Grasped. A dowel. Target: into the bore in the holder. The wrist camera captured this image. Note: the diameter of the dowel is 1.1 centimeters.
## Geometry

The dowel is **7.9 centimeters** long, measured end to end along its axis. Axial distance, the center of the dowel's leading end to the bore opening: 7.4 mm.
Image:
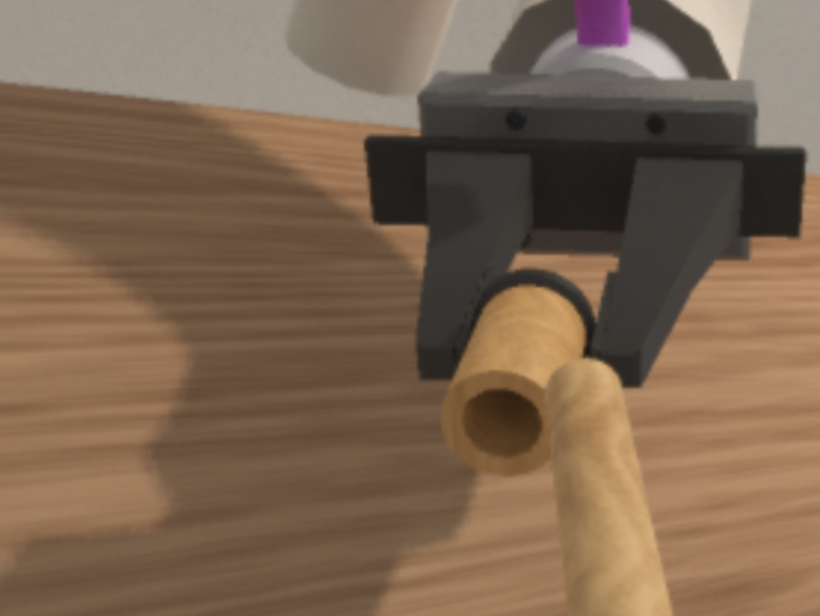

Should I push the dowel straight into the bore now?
Not yet. Swing the dowel's tail end 10.3 degrees left and 3.7 degrees away from the camera, pivoting on its leading end. Move the dowel 10 mm left and 14 mm away from the camera. Then guide it straight in.
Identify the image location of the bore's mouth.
[501, 424]
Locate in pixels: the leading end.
[583, 392]
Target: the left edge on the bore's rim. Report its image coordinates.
[462, 414]
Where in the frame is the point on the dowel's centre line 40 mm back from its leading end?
[611, 563]
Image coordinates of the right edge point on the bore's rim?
[540, 435]
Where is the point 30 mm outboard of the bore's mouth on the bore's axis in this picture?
[462, 544]
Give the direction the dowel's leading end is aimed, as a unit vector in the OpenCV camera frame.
[-0.15, -0.45, 0.88]
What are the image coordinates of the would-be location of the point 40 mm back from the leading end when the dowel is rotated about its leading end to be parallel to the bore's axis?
[543, 568]
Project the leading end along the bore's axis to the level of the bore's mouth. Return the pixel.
[588, 368]
